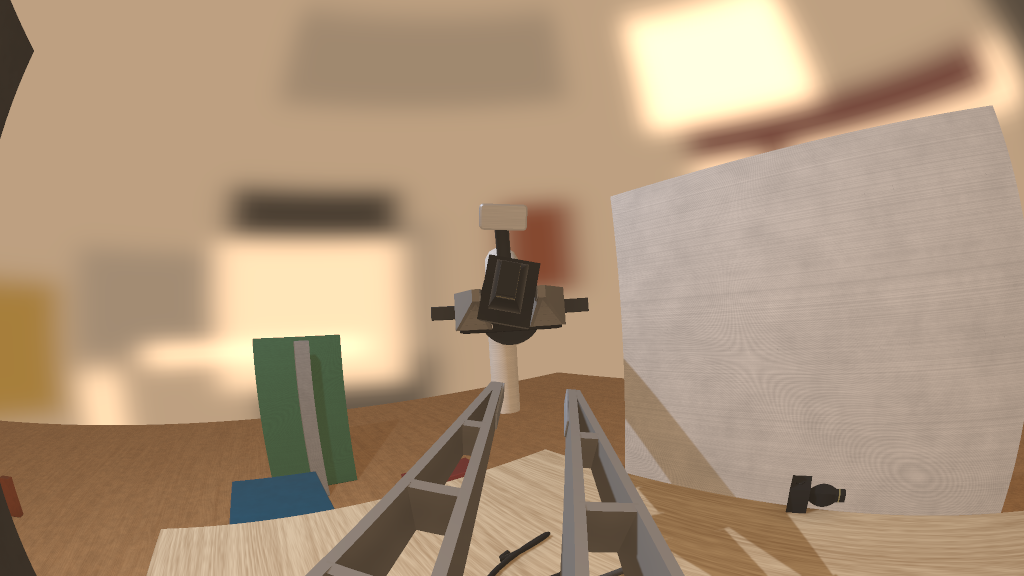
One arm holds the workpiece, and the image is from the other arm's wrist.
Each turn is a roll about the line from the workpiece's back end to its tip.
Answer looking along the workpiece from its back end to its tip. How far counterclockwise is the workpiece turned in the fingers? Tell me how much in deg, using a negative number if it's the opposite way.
13.7

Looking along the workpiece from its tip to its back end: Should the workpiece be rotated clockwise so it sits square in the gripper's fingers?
no

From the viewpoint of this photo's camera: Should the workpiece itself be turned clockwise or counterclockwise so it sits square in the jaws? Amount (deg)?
counterclockwise, 13.7°

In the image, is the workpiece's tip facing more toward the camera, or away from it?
toward
